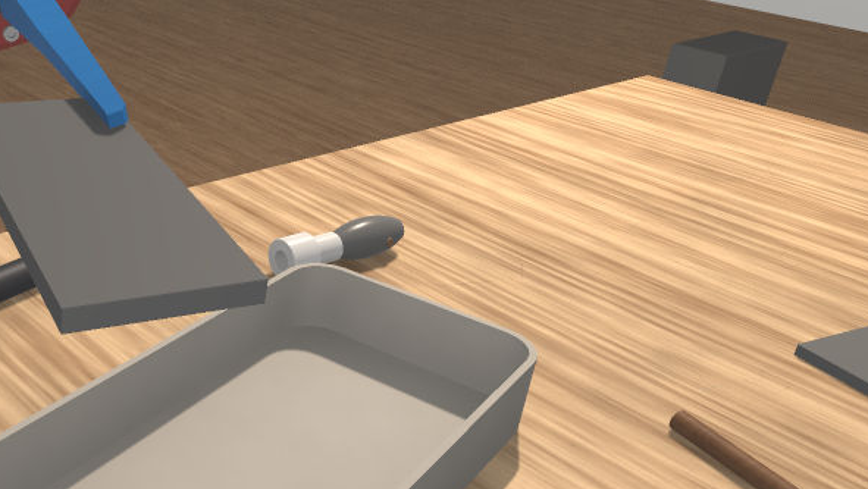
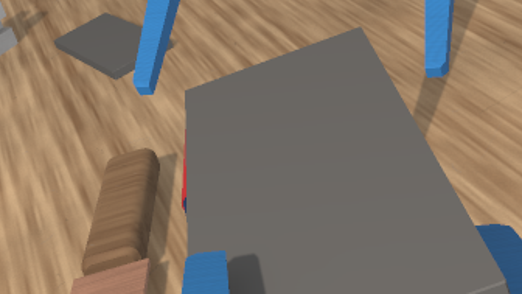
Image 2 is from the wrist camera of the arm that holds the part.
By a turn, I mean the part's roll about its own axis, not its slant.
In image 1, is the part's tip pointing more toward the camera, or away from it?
toward

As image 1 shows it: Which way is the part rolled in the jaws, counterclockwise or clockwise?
clockwise

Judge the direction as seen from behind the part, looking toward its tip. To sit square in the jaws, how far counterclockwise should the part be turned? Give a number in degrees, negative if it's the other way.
-15

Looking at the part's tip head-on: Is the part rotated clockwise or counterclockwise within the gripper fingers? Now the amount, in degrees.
15 degrees clockwise
